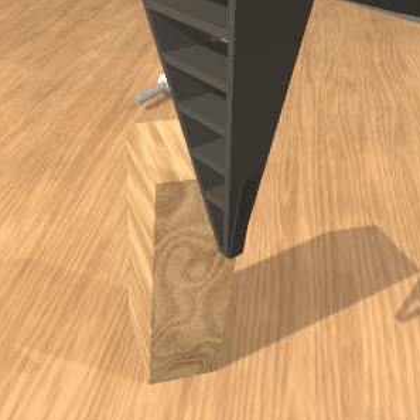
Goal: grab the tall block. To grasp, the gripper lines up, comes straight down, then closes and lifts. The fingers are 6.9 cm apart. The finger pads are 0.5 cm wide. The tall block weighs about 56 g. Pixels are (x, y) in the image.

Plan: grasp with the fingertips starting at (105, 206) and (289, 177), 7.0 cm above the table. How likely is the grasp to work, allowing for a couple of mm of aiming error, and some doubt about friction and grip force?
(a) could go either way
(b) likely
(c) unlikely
b
